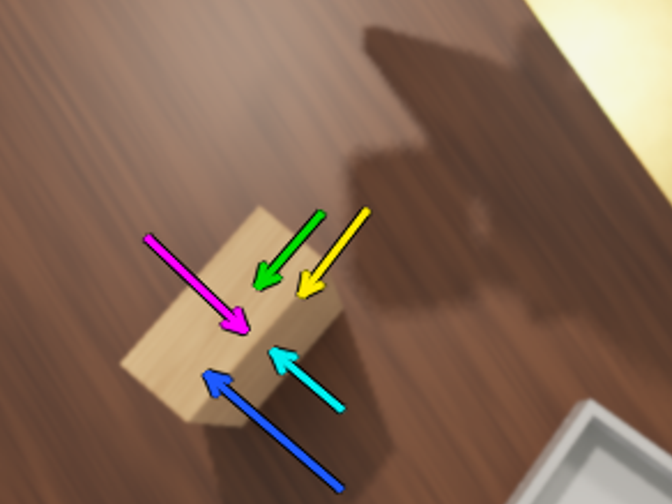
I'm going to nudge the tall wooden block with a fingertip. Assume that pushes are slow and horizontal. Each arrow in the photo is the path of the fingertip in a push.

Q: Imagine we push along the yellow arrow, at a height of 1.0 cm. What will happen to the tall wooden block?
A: It slides along with almost no turn.
